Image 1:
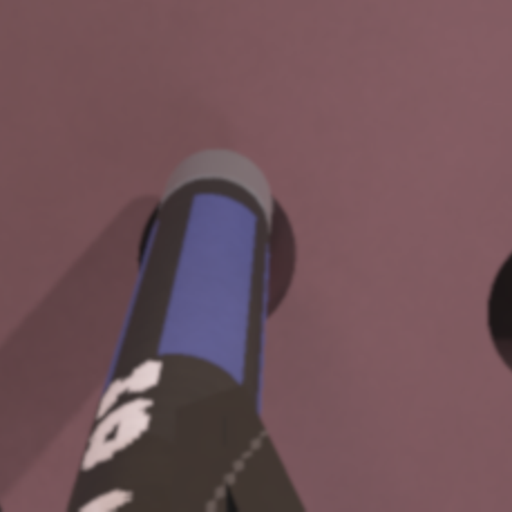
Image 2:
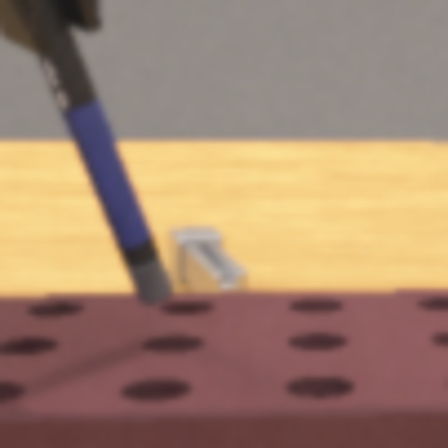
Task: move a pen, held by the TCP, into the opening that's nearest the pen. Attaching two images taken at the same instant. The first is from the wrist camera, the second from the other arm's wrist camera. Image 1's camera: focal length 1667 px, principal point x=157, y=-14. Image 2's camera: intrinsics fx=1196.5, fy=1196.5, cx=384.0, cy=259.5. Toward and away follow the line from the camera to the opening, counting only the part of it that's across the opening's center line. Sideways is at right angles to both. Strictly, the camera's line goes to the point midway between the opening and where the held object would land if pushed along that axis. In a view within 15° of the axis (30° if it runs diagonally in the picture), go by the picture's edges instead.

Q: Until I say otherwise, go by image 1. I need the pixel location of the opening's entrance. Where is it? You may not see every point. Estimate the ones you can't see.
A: x=218, y=256
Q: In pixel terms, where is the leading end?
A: x=218, y=199
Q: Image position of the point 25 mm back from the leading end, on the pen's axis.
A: x=202, y=286
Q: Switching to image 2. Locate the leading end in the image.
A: x=157, y=298
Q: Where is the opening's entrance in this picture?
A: x=173, y=343
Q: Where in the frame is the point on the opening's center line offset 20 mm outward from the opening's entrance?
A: x=170, y=263
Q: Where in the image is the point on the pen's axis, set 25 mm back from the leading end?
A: x=121, y=208
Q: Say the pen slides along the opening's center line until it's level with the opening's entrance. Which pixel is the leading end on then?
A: x=159, y=337
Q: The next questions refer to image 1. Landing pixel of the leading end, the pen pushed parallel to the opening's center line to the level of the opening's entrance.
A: x=187, y=187
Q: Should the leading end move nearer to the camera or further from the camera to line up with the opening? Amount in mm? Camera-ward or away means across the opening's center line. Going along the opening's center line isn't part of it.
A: further, 5 mm
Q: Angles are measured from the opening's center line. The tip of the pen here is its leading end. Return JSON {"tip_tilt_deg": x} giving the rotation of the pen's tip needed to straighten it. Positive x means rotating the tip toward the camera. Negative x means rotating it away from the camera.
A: {"tip_tilt_deg": 14}
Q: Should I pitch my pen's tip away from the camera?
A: No.
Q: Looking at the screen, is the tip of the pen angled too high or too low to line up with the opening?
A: Too high
